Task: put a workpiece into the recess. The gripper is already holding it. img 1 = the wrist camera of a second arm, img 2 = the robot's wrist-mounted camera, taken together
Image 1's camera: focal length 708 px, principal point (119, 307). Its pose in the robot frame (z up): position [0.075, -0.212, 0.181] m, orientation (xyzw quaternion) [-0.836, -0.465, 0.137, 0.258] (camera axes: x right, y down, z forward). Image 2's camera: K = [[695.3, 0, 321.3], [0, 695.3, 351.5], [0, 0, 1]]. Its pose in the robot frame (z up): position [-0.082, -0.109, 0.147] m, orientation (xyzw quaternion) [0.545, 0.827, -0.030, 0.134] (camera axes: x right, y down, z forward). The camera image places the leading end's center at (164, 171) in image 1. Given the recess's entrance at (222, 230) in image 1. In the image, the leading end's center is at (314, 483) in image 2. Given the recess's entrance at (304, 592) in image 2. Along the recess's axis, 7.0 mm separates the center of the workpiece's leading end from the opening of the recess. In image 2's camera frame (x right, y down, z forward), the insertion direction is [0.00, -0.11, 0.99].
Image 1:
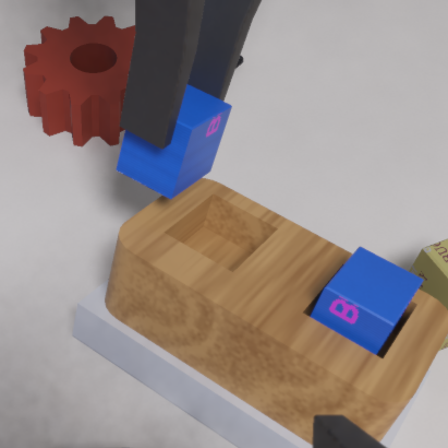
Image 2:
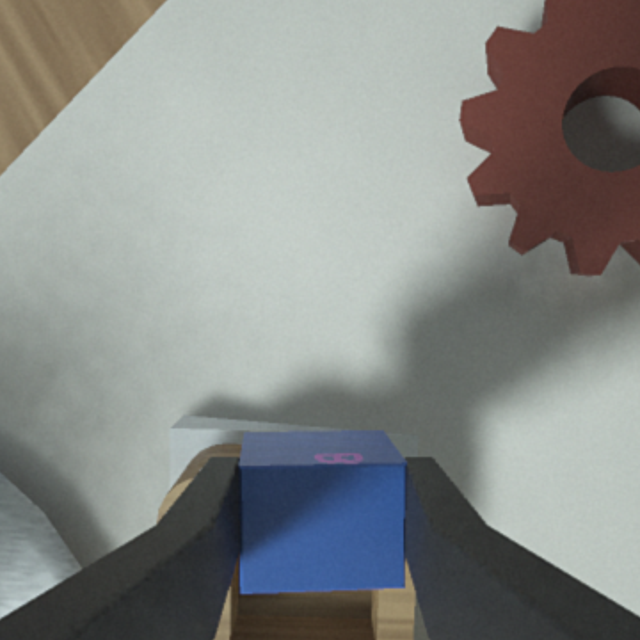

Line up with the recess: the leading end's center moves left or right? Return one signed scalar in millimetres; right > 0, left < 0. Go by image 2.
-0.8
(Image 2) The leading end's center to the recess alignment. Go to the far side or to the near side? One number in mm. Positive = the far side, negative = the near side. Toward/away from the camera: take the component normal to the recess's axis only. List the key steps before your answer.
Image 2: leading end at (314, 483), recess at (304, 592)
Image 1: leading end at (164, 171), recess at (222, 230)
Let g be the gap along the axis, d the offset away from image 2's camera, and s the offset to the right in image 2
s ≈ 0.8 mm
In image 2 it looks -17.3 mm out along the axis: 0.43 g + 0.9 d - 0.01 s = -17.3
In image 1 it looks 10.6 mm out along the axis: 0.82 g - 0.2 d + 0.54 s = 10.6
Solving: g = 6.9 mm, d = -22.5 mm
So: 22.5
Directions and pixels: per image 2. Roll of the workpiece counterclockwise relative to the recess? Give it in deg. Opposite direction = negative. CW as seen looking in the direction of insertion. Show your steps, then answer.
Across its leading end, its midline runs from (247, 485) to (379, 482)
Matched to the recess, that would run from (247, 483) to (379, 484)
So it's rolled about 2° counterclockwise
So: 2
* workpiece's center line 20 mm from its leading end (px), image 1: (182, 106)
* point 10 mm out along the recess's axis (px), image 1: (232, 201)
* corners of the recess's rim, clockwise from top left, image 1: (164, 232), (213, 193), (278, 228), (232, 272)
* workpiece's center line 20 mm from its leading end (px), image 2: (323, 525)
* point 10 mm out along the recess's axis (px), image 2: (303, 618)
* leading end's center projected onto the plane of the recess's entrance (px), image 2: (314, 471)
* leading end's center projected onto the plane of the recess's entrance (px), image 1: (159, 192)
